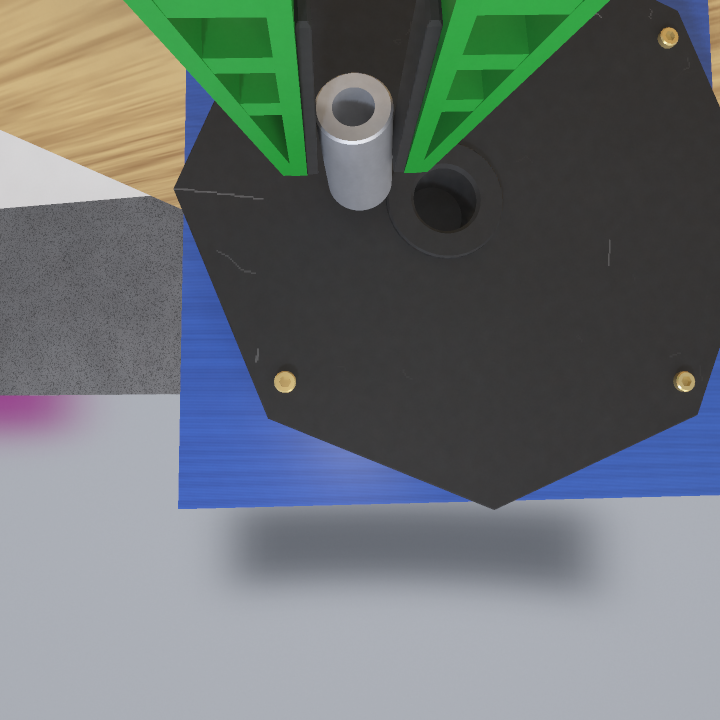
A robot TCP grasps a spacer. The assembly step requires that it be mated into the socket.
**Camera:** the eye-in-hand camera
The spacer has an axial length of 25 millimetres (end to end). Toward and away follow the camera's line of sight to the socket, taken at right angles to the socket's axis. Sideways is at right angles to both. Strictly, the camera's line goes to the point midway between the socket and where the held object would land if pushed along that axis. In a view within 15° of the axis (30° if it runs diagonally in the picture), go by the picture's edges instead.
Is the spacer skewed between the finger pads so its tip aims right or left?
right
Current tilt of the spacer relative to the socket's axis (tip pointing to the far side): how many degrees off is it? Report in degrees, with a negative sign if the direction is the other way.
-1
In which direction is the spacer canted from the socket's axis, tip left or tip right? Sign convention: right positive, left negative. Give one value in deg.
+11
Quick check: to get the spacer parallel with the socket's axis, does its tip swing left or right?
left
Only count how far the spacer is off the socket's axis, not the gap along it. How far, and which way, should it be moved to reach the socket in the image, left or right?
18 mm right
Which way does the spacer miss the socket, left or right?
left
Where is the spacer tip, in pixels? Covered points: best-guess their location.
(360, 180)
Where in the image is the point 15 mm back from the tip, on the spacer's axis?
(356, 140)
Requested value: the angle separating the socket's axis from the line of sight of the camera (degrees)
25
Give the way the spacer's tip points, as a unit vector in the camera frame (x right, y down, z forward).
[0.04, 0.18, 0.98]
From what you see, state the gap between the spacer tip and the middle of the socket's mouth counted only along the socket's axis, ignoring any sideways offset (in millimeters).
2
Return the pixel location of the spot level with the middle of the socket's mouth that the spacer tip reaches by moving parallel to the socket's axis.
(358, 185)
